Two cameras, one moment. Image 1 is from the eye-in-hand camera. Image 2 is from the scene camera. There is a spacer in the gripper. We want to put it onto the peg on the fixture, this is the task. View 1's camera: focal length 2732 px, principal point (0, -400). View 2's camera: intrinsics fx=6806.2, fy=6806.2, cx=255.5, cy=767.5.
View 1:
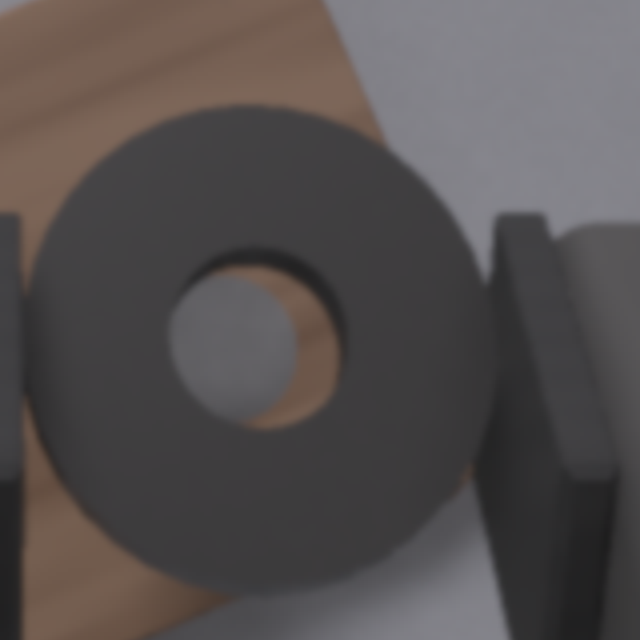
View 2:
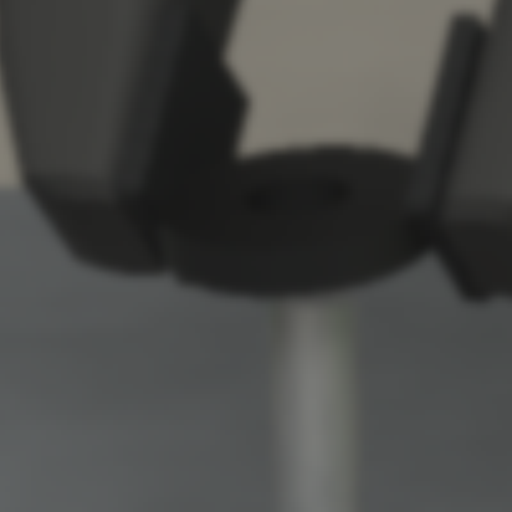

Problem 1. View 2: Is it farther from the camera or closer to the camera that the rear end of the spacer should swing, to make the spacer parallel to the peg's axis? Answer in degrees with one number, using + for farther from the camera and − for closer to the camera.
11
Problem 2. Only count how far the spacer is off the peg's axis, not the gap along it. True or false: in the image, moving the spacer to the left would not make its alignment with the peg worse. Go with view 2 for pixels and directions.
False
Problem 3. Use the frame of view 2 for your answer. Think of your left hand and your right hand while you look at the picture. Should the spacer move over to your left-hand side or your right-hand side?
It should move over to the right-hand side.
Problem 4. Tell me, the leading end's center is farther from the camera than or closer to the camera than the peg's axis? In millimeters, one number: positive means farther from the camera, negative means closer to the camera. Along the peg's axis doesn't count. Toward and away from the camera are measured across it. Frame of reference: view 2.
0.5
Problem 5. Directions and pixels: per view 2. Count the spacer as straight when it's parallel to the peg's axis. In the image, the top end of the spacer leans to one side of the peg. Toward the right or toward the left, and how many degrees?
Toward the left, 5°
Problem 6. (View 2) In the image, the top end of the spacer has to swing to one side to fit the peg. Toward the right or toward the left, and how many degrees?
Toward the right, 5°
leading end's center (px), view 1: (251, 354)
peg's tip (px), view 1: (225, 349)
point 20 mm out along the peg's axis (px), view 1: (264, 354)
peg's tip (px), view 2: (314, 299)
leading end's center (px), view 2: (303, 245)
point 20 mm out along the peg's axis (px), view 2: (309, 41)
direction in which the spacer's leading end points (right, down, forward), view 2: [0.11, 0.89, 0.43]
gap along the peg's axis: 4.1 mm
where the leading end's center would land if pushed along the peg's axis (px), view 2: (304, 298)
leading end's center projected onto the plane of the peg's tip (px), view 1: (243, 353)
